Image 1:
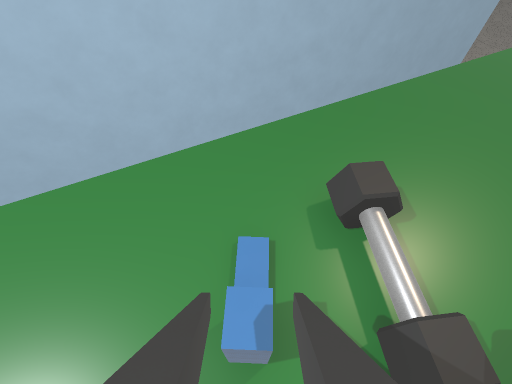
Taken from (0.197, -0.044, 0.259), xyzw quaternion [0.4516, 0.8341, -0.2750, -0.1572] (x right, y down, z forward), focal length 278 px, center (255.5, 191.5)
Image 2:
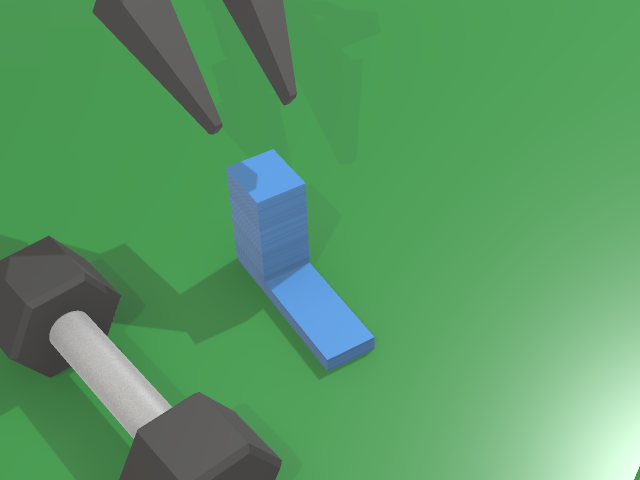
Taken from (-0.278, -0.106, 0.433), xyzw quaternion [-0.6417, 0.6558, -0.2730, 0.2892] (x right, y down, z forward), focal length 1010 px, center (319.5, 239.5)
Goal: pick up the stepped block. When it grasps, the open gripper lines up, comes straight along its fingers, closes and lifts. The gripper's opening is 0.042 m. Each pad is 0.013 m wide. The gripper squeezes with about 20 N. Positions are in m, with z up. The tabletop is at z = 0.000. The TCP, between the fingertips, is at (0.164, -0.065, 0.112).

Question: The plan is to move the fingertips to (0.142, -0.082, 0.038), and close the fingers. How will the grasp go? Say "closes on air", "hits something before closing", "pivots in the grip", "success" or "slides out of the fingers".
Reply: success
